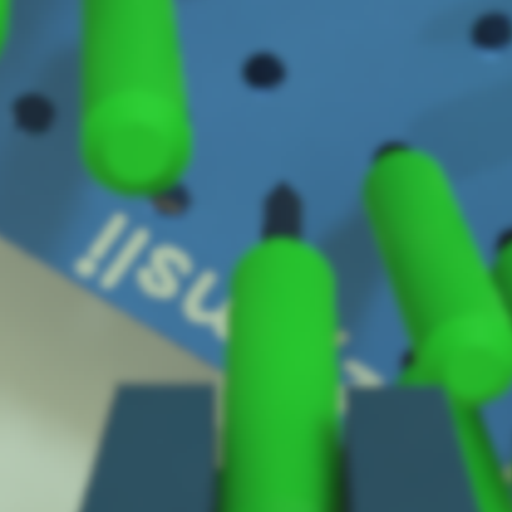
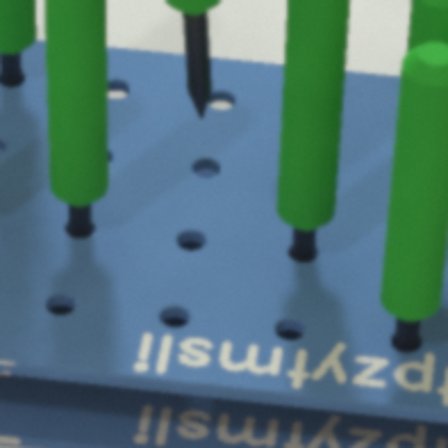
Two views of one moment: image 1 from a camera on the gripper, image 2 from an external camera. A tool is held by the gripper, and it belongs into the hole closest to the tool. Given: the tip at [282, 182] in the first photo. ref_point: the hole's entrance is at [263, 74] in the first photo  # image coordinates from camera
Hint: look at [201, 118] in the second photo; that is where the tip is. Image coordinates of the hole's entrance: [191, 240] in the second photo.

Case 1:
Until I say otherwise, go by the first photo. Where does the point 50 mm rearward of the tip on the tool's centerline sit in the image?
[280, 435]
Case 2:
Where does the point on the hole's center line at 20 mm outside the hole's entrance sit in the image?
[279, 136]
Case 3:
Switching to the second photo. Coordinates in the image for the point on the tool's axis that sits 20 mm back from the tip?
[195, 12]
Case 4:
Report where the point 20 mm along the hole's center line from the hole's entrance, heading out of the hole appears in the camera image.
[193, 139]
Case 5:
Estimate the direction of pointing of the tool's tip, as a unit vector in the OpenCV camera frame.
[0.04, 0.61, 0.79]
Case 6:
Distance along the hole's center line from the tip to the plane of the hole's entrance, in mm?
25.9 mm
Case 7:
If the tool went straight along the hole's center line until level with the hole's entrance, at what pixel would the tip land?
[198, 250]
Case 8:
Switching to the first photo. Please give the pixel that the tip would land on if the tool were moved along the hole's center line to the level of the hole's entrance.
[262, 98]
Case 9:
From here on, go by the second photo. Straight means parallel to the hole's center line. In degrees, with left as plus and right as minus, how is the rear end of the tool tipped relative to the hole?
+4°
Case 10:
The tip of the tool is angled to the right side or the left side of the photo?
It is angled to the right side.
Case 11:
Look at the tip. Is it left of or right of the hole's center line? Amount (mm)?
Right, 1.1 mm
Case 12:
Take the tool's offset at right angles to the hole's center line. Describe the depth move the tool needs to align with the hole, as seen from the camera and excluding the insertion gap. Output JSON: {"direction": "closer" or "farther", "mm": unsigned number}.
{"direction": "farther", "mm": 2.4}
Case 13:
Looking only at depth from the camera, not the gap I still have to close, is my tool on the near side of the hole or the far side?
It's on the near side.
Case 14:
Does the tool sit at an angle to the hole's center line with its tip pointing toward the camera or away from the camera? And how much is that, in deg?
Away, 4°
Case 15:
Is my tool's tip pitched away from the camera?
Yes.
